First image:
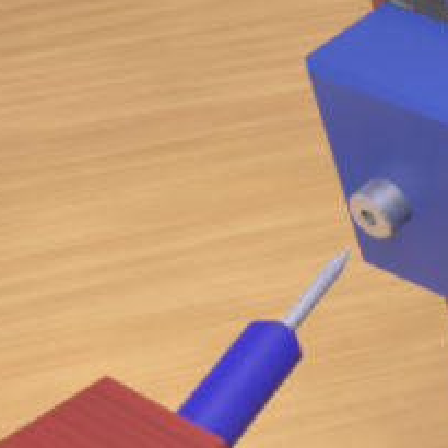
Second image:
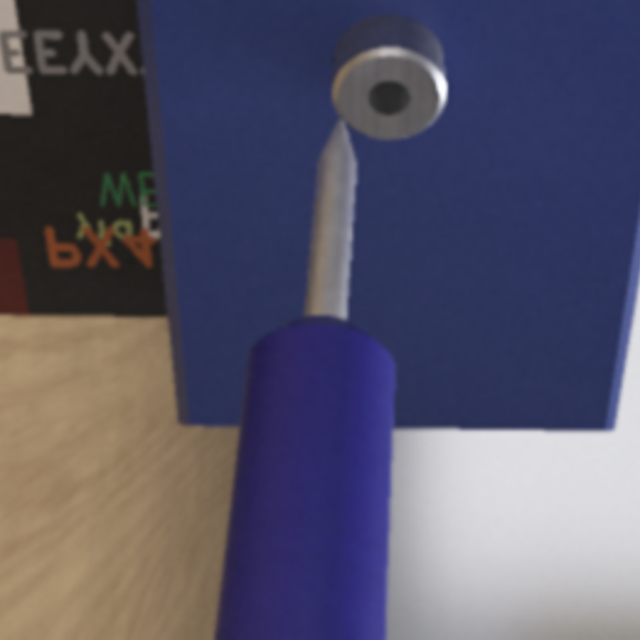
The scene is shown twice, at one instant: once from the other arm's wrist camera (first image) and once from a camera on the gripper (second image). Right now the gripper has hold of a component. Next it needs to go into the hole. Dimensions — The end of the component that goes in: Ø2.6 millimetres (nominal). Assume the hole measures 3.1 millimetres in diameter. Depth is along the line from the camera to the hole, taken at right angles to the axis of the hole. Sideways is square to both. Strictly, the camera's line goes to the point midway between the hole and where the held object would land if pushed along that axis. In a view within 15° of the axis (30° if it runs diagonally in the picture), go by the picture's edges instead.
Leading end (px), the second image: (340, 120)

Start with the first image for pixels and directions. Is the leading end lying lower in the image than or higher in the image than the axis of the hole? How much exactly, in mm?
2 mm lower

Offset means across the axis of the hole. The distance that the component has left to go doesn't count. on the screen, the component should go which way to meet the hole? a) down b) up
b
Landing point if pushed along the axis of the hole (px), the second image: (341, 86)
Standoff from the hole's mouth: 4 mm

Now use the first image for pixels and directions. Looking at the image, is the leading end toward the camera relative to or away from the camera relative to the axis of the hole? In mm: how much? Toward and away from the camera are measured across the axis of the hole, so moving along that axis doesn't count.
3 mm away

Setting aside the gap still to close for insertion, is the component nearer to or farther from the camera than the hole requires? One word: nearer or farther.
farther
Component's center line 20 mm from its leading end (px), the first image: (271, 345)
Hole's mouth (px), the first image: (368, 218)
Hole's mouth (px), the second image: (389, 98)
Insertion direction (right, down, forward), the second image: [0.03, -0.56, 0.83]

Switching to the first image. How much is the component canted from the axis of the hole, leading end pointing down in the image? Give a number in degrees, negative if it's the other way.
-10

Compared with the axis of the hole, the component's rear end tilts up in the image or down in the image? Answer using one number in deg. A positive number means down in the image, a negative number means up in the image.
10

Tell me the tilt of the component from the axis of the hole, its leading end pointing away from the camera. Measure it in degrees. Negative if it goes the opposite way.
6
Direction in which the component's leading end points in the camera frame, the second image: [0.07, -0.71, 0.70]
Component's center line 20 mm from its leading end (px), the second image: (320, 375)
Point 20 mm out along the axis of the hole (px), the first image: (267, 300)
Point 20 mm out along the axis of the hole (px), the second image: (395, 295)
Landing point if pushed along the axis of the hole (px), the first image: (368, 233)
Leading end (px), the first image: (349, 248)
